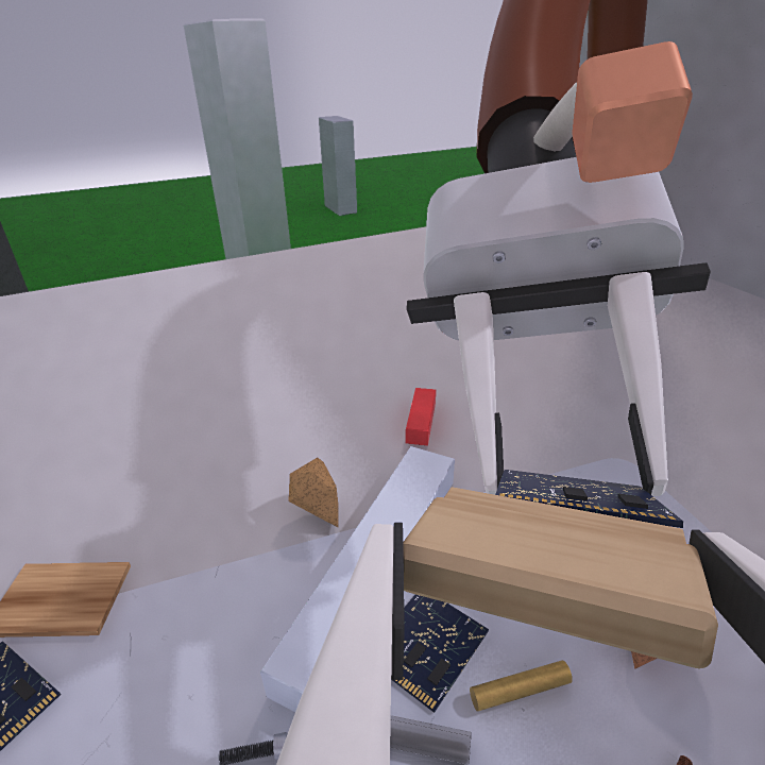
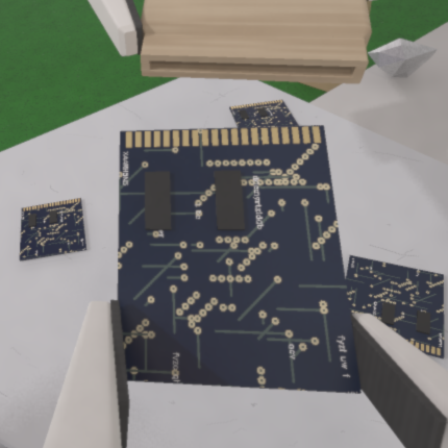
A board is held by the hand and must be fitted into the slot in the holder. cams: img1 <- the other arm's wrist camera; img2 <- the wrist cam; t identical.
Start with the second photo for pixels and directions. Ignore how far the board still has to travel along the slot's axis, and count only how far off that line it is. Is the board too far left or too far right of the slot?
left

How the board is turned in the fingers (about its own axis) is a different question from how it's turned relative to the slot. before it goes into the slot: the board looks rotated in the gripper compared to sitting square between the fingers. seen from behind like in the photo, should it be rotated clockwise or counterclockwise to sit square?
clockwise

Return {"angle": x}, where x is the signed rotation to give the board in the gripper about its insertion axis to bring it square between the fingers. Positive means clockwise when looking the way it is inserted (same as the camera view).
{"angle": 10}

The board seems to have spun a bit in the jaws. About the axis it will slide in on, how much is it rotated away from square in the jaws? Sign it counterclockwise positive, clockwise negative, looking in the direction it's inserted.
10°

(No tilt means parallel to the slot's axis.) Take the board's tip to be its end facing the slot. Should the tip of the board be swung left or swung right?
It should be swung right.

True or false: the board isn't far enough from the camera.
False

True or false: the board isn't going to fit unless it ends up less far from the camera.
True

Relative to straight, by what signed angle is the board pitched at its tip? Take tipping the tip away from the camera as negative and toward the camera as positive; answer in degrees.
+15°
